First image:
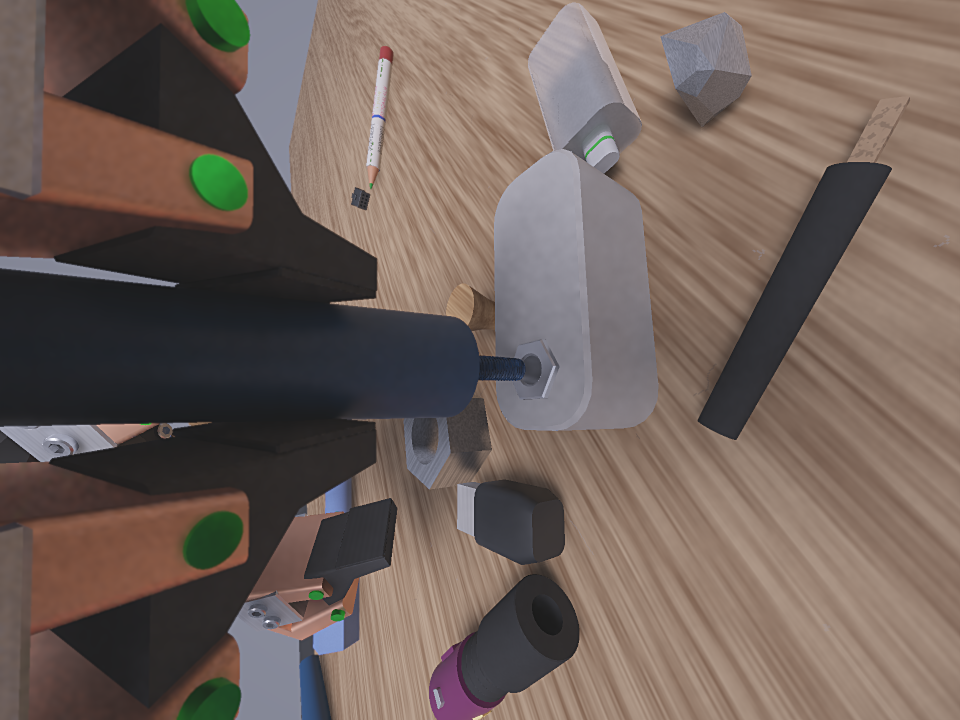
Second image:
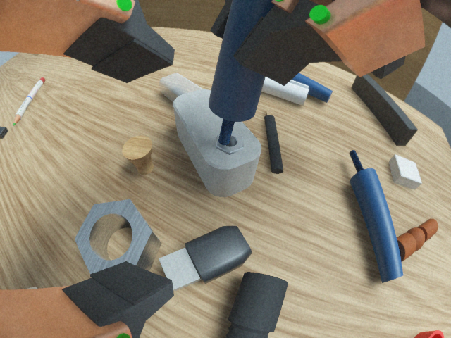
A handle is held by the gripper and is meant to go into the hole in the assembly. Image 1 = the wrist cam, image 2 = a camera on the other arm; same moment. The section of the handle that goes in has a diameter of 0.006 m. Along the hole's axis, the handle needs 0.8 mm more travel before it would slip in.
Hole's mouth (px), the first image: [529, 369]
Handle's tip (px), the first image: [517, 369]
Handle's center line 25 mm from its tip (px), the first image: [439, 366]
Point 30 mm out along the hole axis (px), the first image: [423, 358]
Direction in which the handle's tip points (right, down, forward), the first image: [0.73, 0.06, 0.68]
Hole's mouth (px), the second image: [230, 141]
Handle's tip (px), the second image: [223, 141]
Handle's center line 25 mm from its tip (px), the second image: [233, 103]
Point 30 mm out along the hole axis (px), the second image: [234, 93]
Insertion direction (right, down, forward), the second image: [-0.04, 0.59, 0.80]
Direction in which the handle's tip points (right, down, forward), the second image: [-0.17, 0.58, 0.79]
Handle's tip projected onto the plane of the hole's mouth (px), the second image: [223, 142]
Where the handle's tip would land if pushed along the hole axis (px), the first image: [519, 369]

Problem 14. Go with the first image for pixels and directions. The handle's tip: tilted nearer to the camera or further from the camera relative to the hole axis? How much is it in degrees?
6.9° further

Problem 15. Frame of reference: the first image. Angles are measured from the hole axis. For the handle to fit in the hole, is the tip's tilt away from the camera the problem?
Yes

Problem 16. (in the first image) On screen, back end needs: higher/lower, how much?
Higher, 2.3°

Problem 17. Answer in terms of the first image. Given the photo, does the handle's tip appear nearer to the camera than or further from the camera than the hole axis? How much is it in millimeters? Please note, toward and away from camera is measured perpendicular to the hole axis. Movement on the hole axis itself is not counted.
3.6 mm further

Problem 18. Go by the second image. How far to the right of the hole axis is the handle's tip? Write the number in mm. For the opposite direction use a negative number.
-3.3
